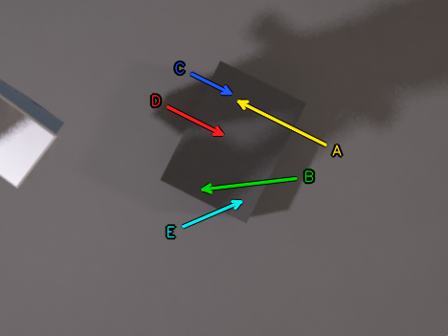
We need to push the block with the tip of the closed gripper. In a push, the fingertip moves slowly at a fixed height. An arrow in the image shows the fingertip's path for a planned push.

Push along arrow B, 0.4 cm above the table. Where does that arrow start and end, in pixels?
From (295, 178) to (203, 189)

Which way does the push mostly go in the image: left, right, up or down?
left

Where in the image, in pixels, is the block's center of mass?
(232, 143)

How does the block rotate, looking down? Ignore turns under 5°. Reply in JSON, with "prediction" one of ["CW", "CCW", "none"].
{"prediction": "CW"}
